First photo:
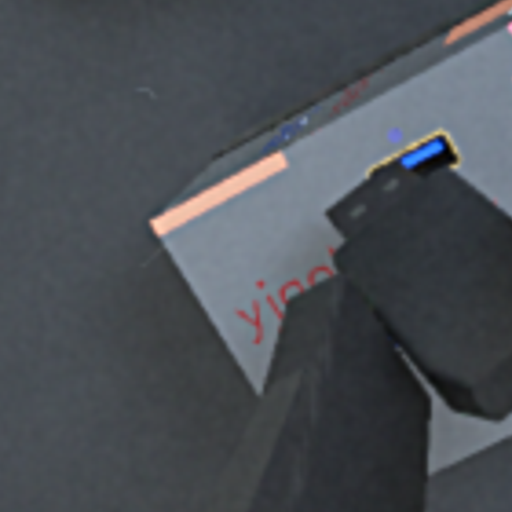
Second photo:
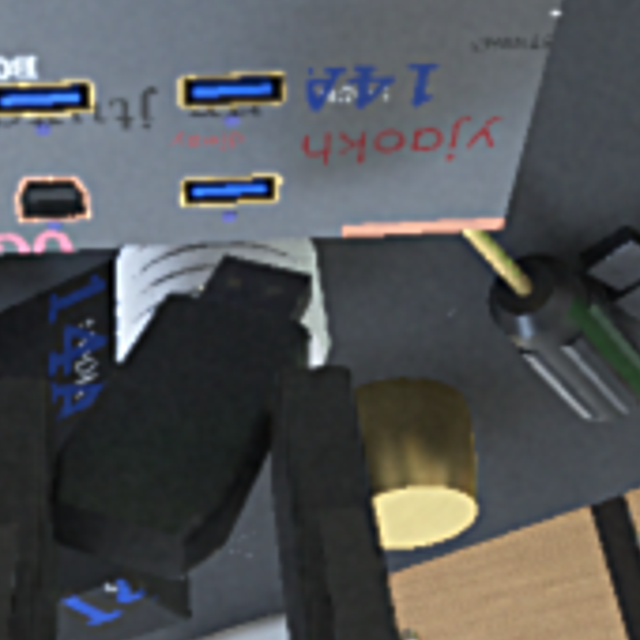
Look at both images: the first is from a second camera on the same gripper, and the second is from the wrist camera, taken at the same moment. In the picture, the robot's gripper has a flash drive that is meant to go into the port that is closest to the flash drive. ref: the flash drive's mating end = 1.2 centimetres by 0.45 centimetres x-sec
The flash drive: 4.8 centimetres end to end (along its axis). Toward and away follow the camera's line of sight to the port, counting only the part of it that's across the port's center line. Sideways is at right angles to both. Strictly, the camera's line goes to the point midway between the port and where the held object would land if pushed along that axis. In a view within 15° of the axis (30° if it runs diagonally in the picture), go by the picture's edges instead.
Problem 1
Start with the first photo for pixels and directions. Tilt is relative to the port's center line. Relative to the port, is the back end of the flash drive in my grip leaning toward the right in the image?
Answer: Yes

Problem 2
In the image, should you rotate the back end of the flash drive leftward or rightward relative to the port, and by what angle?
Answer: Leftward, 29°

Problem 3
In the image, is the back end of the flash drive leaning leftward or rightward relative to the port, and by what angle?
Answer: Rightward, 29°

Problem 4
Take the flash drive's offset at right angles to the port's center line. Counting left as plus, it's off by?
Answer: 3.7 mm

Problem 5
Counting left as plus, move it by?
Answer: -3.7 mm

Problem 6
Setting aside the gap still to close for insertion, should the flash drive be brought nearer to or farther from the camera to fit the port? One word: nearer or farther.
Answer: nearer

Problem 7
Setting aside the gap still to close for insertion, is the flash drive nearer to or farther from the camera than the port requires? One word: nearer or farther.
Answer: farther

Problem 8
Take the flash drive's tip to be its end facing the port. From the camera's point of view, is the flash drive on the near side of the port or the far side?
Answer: The far side.
